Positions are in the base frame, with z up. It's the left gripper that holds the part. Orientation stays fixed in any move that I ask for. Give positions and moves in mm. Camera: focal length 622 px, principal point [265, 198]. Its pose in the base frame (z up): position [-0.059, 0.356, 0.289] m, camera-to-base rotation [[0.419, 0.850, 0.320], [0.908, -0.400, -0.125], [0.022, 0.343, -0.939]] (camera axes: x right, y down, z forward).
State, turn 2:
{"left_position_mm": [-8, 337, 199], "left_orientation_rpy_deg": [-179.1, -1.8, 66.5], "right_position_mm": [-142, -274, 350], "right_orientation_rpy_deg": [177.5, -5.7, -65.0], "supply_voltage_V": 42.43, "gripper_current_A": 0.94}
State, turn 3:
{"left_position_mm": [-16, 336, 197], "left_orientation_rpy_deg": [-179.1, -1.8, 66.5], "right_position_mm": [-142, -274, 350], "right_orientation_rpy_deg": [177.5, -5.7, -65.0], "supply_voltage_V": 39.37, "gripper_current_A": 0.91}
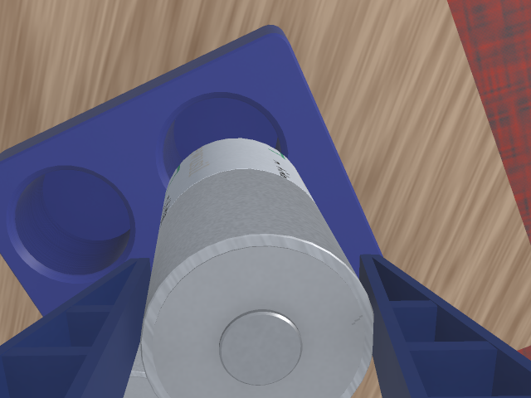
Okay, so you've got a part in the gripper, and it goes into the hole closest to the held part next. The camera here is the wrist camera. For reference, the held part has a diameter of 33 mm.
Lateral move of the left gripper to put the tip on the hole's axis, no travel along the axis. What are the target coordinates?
[-18, 331, 197]

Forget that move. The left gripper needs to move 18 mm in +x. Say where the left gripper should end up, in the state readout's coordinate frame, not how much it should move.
[2, 336, 197]
